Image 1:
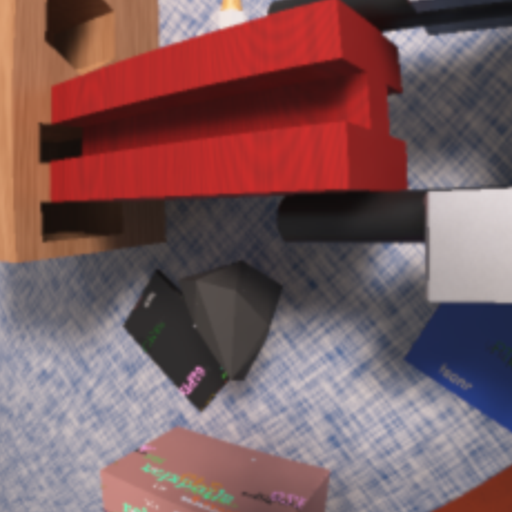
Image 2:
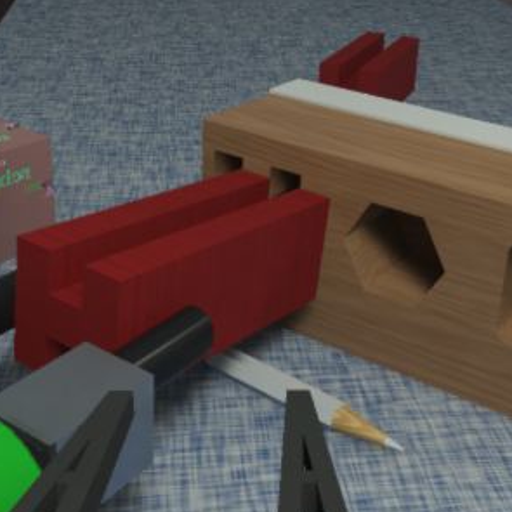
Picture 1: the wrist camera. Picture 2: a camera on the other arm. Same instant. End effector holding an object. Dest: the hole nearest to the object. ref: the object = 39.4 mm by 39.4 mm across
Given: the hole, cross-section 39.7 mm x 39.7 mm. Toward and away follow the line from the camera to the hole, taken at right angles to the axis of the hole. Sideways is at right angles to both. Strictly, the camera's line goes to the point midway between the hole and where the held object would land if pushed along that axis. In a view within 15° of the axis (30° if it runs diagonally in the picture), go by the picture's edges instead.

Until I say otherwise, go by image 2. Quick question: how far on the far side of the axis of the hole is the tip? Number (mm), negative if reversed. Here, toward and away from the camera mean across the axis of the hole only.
-6.9
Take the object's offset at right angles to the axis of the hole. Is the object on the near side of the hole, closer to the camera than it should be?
Yes
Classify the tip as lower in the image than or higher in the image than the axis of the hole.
lower
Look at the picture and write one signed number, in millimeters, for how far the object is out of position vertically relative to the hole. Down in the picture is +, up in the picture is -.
+11.7 mm
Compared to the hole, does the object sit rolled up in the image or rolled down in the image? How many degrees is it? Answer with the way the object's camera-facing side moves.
down, 1°
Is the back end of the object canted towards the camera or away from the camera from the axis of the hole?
towards
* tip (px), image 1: [96, 146]
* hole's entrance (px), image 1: [83, 182]
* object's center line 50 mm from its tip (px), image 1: [201, 129]
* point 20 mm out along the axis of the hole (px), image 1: [124, 178]
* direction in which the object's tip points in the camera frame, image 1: [-0.75, 0.02, 0.66]
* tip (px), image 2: [278, 233]
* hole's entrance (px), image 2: [255, 210]
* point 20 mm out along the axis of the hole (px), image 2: [222, 228]
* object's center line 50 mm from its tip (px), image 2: [191, 269]
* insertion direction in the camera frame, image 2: [0.54, -0.31, 0.78]
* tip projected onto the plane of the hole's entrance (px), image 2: [282, 230]
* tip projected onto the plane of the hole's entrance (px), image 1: [91, 147]
